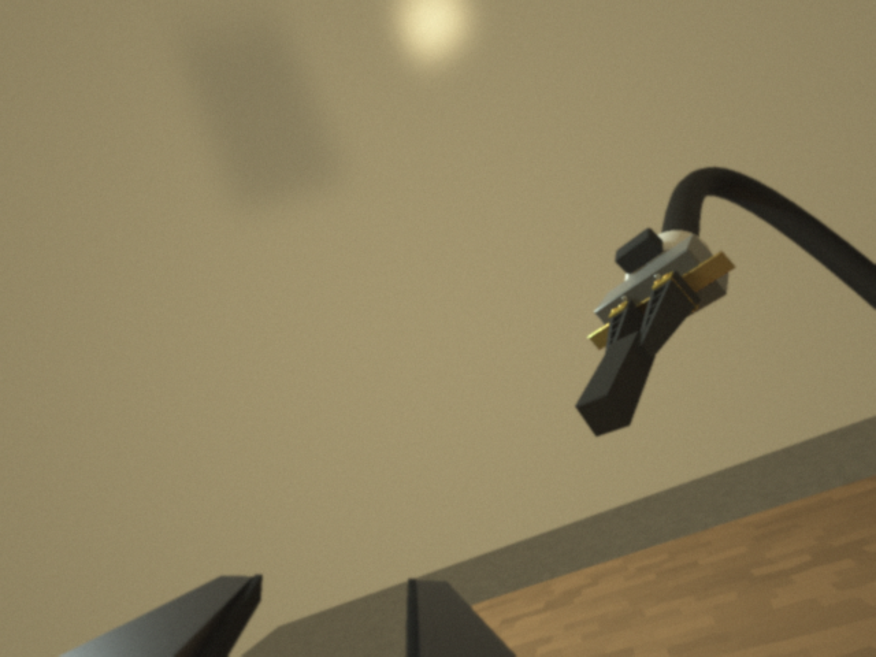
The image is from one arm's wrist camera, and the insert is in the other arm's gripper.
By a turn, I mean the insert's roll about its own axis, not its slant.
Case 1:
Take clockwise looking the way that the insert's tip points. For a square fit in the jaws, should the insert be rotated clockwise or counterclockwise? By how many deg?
Clockwise, 6 deg

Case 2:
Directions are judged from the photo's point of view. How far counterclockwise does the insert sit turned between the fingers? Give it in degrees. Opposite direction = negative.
-6
